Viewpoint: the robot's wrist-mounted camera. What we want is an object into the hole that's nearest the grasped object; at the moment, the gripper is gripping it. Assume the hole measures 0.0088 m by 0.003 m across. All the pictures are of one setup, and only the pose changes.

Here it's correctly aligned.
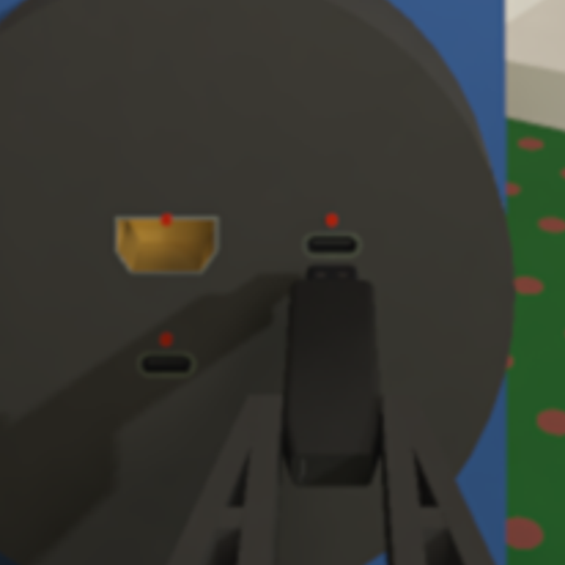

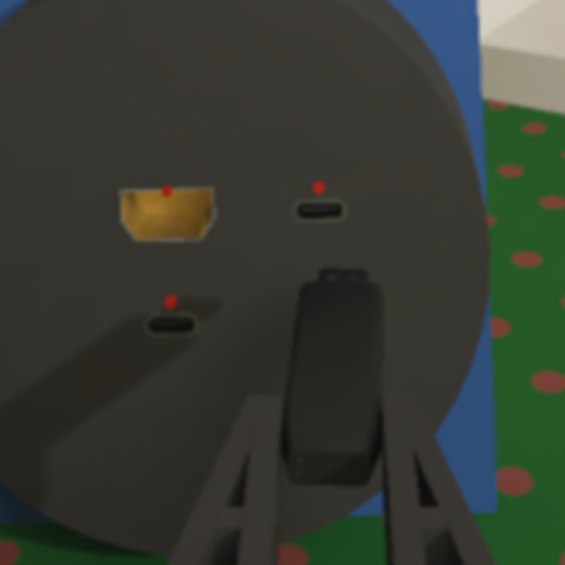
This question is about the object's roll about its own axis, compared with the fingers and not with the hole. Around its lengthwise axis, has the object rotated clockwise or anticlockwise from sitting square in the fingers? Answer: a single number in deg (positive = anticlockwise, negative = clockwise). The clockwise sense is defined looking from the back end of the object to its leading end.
0
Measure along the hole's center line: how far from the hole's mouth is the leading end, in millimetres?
27 mm
